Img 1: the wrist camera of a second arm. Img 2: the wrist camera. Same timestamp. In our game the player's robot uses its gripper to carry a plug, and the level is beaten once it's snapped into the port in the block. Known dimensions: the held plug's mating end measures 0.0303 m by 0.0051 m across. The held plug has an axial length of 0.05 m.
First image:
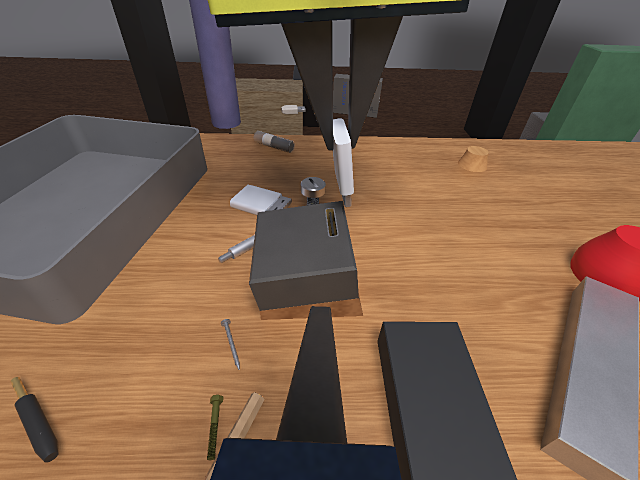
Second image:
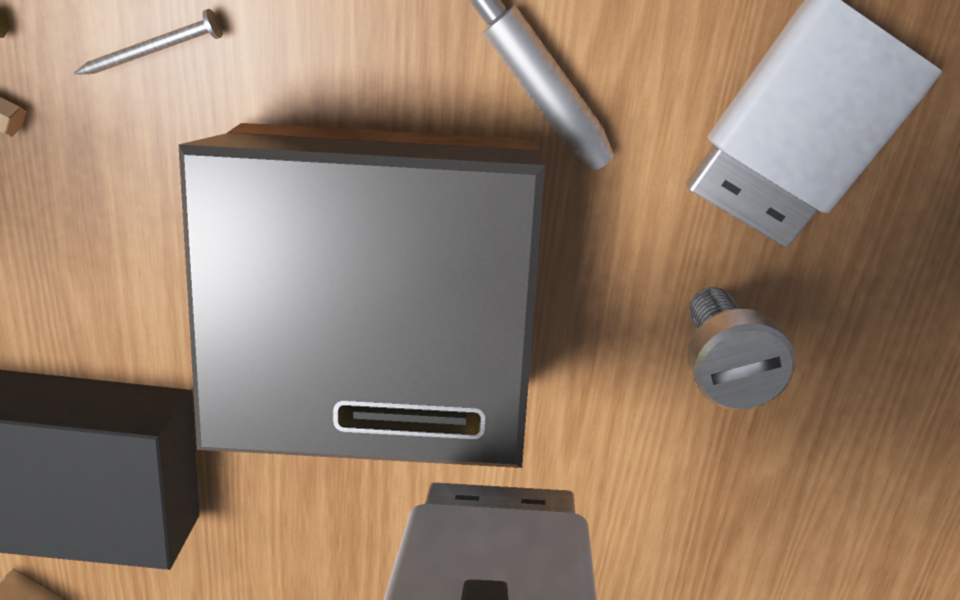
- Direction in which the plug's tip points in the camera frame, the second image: [0.06, -0.27, 0.96]

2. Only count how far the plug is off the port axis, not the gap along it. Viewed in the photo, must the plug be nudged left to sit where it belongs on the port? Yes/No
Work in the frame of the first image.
Yes

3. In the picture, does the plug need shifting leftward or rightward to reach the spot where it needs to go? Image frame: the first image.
It needs shifting leftward.
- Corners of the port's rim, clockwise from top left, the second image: [337, 404], [481, 412], [480, 435], [337, 427]
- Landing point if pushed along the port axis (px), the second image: [501, 478]
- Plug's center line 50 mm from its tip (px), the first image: [339, 131]
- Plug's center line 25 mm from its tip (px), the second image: [494, 570]

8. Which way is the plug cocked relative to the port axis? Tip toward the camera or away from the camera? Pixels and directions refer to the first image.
Away

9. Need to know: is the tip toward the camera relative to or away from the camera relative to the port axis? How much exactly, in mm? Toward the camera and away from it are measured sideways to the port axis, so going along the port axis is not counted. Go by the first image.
Away, 21.1 mm

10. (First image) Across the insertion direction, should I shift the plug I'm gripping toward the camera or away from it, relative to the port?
I should shift it toward the camera.
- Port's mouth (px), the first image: [331, 221]
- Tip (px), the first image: [345, 194]
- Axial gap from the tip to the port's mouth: 7.4 mm
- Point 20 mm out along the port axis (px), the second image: [397, 466]
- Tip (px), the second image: [501, 496]

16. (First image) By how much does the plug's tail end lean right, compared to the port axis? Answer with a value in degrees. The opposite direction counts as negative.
-0.4

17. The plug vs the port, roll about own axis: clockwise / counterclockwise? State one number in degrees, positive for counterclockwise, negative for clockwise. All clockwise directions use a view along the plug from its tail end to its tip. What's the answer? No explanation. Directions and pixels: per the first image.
1.4
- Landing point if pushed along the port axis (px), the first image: [345, 202]
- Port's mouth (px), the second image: [409, 420]
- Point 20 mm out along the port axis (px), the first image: [328, 198]
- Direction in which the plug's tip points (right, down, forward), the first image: [0.12, 0.70, 0.70]
